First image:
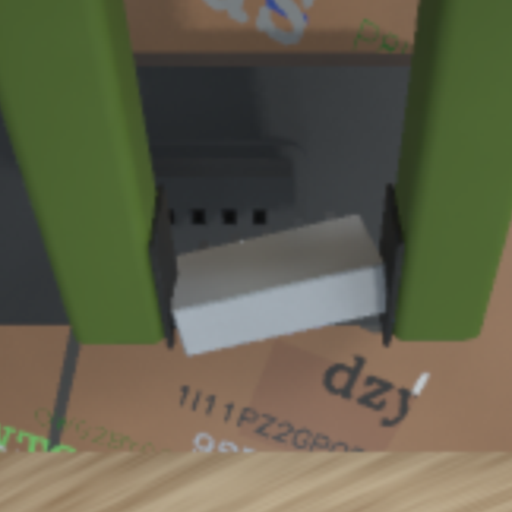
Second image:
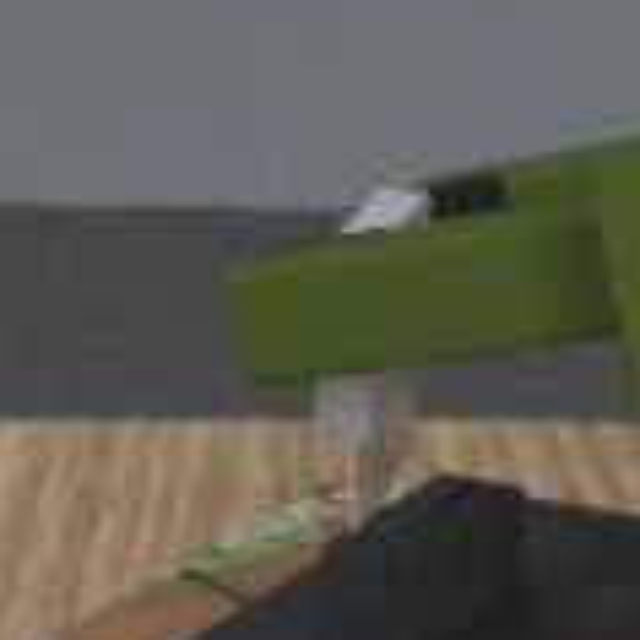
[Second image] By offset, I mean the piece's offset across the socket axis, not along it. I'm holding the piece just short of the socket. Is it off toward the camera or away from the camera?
It's off toward the camera.
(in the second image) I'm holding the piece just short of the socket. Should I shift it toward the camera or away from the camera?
I should shift it away from the camera.
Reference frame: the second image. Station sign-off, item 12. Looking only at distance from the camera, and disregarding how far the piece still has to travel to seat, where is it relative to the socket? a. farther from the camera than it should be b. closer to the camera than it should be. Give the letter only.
b
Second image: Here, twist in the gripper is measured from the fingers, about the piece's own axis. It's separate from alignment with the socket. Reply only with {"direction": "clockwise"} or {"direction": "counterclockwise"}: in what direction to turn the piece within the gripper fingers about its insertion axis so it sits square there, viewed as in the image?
{"direction": "clockwise"}
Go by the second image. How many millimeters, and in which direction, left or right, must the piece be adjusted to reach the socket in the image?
5 mm, right
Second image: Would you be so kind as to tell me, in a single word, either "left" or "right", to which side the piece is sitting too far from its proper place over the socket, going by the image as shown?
left
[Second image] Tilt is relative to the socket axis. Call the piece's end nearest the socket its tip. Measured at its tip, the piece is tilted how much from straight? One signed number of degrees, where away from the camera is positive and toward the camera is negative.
+5°
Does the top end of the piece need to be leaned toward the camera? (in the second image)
No
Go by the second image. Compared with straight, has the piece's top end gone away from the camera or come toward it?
Toward
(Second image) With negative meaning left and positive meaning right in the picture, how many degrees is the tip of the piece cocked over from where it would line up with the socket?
3°
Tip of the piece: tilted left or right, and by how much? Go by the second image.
Right by 3°
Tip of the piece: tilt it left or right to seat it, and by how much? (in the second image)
Left by 3°
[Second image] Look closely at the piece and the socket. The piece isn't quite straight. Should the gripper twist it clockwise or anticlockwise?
clockwise
